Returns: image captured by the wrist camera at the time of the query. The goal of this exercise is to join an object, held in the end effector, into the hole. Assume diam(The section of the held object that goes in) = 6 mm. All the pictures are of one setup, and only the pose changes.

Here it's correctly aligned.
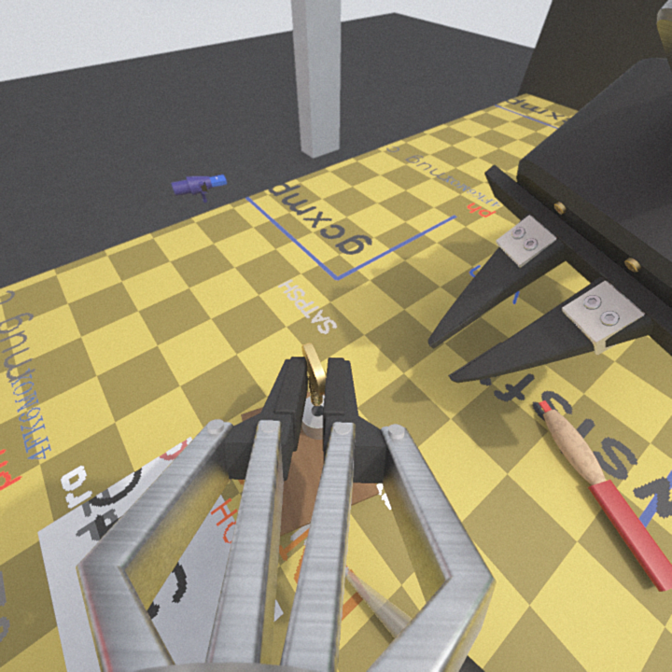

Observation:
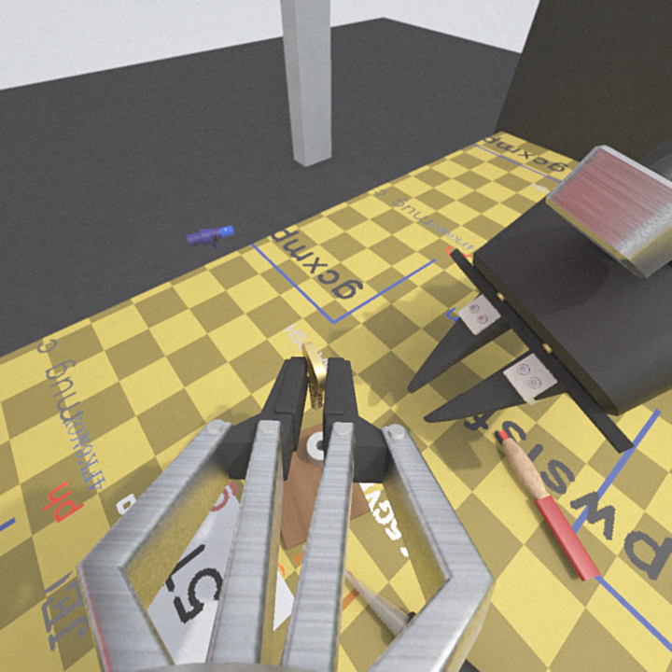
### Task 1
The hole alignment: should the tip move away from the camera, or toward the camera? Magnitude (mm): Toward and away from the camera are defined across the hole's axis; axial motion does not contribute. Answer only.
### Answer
away, 3.9 mm

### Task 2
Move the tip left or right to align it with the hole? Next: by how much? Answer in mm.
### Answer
right, 0.5 mm

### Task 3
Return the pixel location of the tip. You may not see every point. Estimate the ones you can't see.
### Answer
(316, 404)

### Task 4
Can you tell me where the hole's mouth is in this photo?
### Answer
(321, 445)

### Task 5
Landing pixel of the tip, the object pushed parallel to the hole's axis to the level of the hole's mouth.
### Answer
(320, 451)

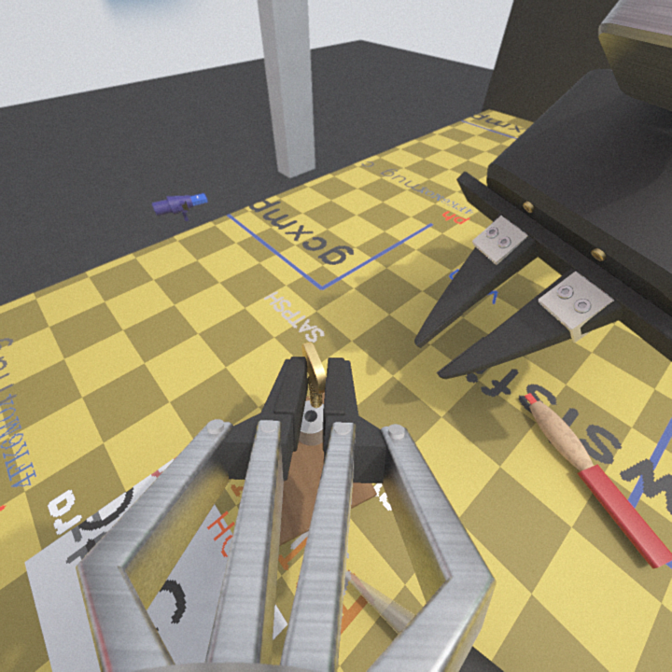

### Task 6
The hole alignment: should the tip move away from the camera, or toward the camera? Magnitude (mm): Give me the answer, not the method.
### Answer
away, 0.5 mm

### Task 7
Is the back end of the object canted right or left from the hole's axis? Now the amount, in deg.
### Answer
right, 1°

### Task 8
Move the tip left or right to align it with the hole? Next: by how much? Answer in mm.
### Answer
left, 3.2 mm

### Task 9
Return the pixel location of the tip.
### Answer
(316, 402)

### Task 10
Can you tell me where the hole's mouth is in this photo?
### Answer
(310, 415)

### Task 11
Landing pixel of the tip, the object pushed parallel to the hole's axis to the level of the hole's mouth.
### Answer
(317, 416)

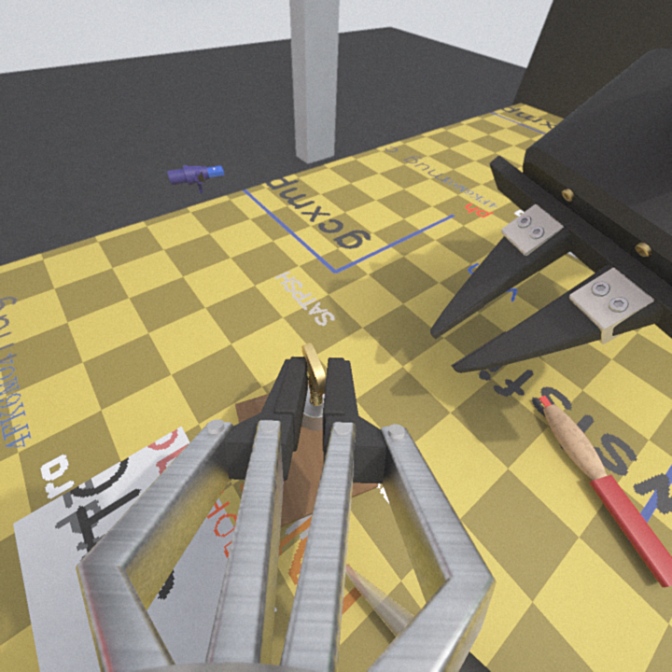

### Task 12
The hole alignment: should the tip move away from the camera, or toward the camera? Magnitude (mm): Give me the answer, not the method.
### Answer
away, 1.6 mm

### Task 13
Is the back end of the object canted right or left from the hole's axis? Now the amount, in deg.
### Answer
left, 2°

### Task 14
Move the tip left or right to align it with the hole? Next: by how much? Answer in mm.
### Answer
left, 0.4 mm

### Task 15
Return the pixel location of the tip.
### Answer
(317, 400)

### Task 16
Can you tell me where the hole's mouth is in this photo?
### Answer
(316, 399)

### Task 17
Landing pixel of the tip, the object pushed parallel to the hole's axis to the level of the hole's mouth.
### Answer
(317, 402)

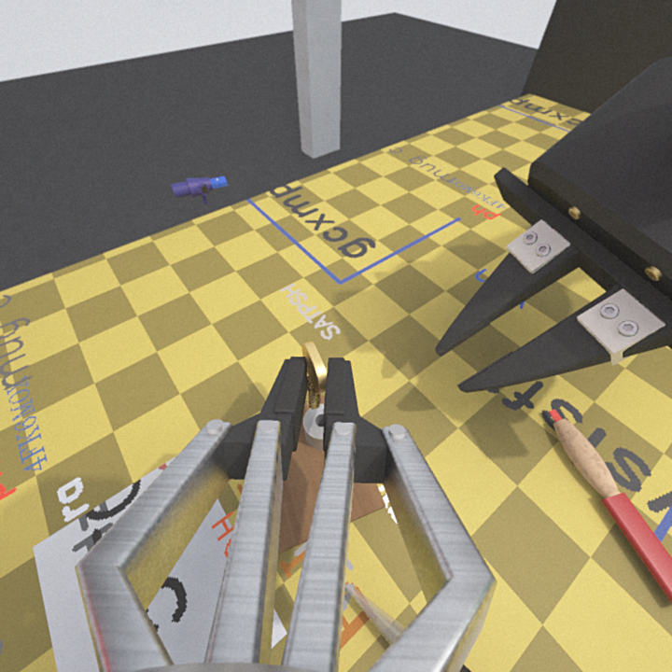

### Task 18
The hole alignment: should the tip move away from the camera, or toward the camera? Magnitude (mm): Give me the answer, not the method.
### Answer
toward, 4.2 mm

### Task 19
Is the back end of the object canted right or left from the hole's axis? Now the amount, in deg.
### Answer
right, 3°

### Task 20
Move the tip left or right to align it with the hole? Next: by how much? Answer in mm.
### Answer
right, 3.0 mm

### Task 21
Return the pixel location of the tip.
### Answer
(314, 404)

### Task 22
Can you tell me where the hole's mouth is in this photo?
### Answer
(322, 420)

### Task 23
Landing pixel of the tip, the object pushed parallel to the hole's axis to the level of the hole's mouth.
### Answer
(314, 412)

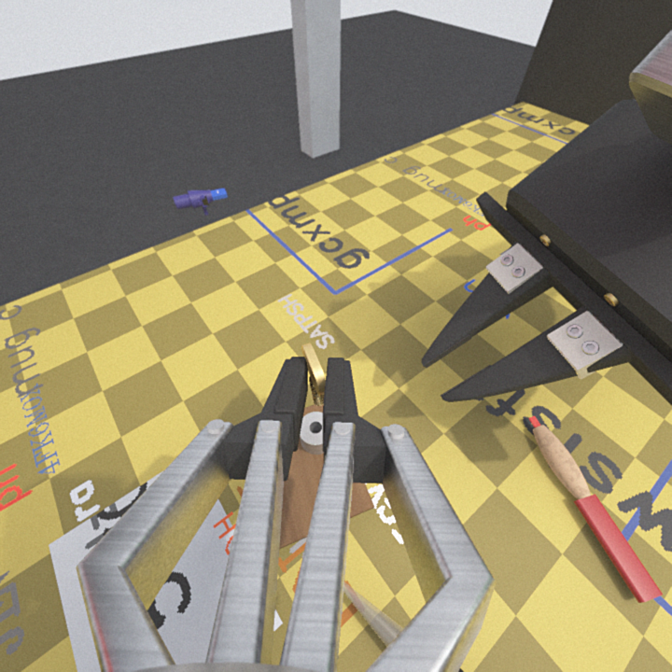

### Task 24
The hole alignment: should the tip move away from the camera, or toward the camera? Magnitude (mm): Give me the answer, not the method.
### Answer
toward, 3.6 mm

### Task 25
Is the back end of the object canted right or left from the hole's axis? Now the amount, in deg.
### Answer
left, 2°

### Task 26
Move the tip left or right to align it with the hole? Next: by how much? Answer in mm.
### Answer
left, 2.9 mm

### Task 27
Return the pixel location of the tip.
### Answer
(319, 400)

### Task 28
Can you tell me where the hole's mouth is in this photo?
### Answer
(315, 427)

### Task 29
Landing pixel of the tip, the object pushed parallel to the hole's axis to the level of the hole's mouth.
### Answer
(320, 420)

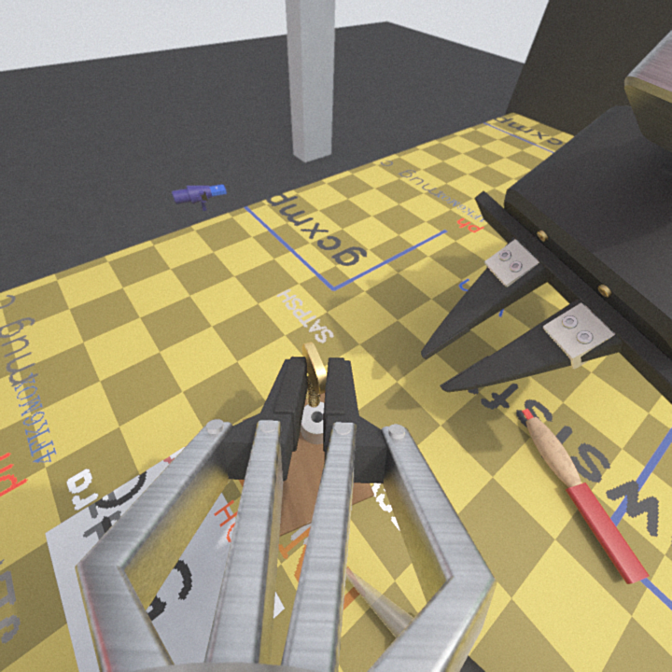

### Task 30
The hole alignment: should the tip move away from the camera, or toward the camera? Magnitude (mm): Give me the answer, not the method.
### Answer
away, 2.6 mm

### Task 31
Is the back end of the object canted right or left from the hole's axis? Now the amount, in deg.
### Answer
right, 1°

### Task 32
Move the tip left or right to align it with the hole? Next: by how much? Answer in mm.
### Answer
right, 1.6 mm

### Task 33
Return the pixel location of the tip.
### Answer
(313, 402)

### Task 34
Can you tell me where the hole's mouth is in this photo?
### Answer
(317, 416)

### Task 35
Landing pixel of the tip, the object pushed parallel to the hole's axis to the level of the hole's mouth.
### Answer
(314, 421)

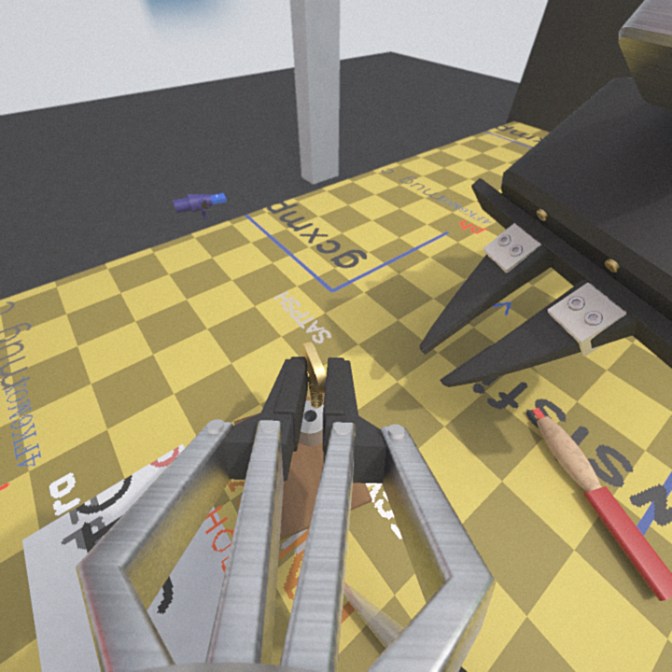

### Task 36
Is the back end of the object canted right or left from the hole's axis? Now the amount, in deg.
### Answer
0°

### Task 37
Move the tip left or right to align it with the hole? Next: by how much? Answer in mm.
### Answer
left, 3.4 mm

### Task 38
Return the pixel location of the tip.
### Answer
(316, 402)

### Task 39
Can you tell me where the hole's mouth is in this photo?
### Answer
(310, 415)

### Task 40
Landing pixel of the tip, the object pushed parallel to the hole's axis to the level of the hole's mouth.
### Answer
(317, 415)
